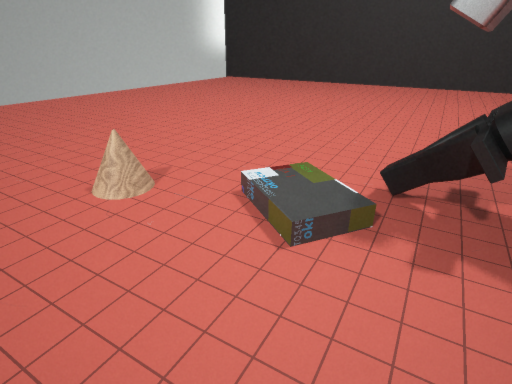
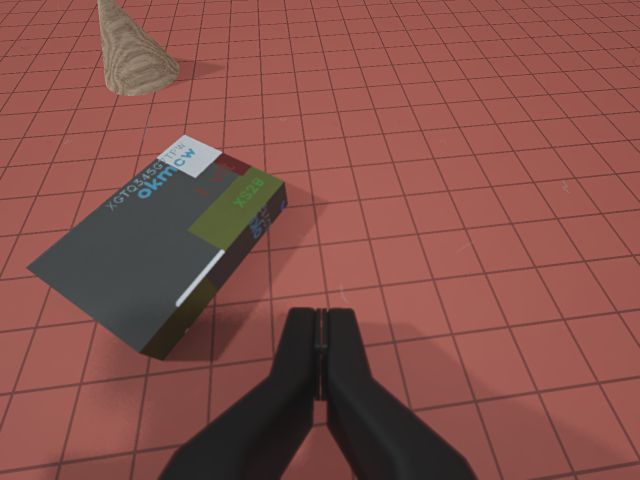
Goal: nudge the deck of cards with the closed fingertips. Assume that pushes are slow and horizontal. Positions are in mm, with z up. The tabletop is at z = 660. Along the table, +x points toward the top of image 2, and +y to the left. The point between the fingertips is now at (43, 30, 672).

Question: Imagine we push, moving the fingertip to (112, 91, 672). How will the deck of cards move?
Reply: It slides, and turns counterclockwise by about 25° (seen from above).

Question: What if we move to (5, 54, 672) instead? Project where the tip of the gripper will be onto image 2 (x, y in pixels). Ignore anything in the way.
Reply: (234, 474)

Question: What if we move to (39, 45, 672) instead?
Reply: (277, 344)
